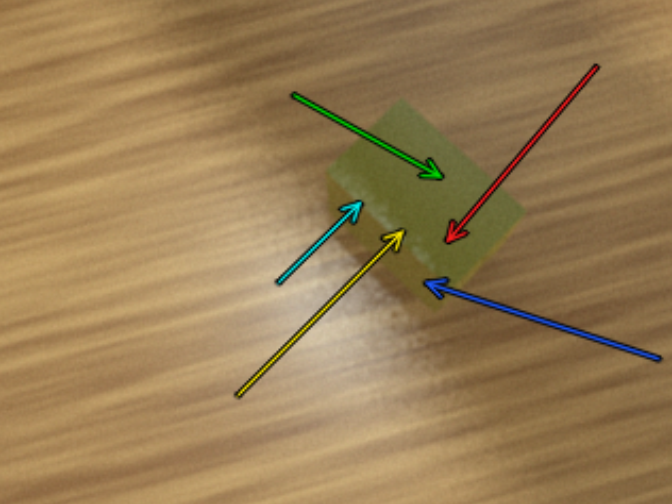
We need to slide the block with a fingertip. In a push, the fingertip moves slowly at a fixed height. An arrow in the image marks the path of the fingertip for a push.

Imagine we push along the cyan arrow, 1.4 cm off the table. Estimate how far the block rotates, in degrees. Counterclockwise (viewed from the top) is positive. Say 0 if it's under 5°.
-26
